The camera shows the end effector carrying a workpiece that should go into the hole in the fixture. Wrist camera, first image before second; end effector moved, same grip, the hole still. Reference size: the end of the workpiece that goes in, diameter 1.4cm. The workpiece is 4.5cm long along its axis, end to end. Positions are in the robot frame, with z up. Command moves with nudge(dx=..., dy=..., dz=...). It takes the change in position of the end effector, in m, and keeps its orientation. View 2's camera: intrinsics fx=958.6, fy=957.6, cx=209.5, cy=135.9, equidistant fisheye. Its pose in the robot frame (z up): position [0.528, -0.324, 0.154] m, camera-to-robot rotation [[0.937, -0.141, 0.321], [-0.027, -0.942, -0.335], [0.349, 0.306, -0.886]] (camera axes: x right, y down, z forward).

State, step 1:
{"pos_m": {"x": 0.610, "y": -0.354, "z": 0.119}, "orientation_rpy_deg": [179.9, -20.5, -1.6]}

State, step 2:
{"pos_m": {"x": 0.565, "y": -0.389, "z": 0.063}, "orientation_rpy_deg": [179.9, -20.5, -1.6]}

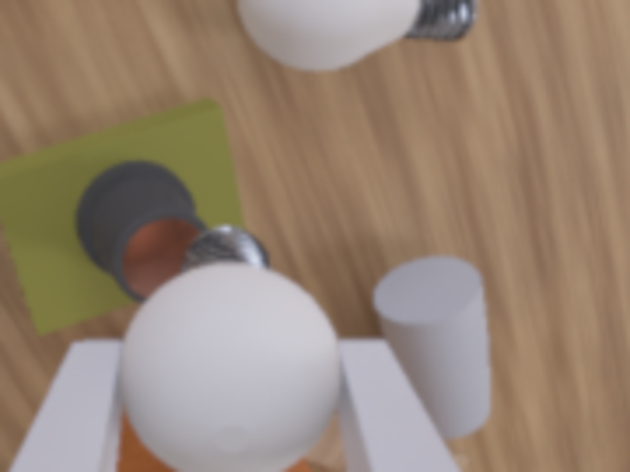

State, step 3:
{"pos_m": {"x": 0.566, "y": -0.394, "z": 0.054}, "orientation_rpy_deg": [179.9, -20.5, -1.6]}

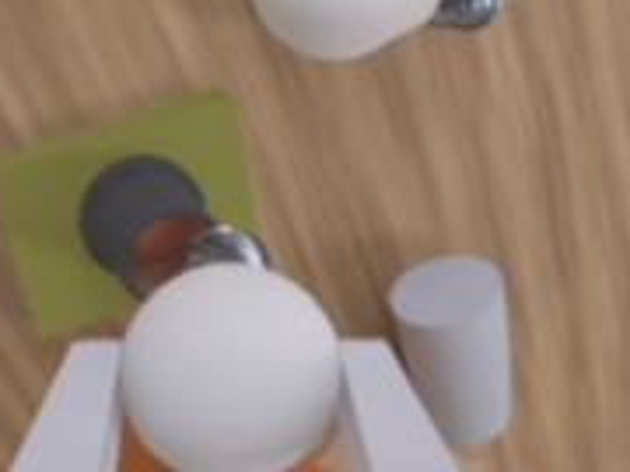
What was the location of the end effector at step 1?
{"x": 0.610, "y": -0.354, "z": 0.119}
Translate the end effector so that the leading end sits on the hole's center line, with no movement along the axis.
nudge(dx=-0.007, dy=0.000, dz=0.000)
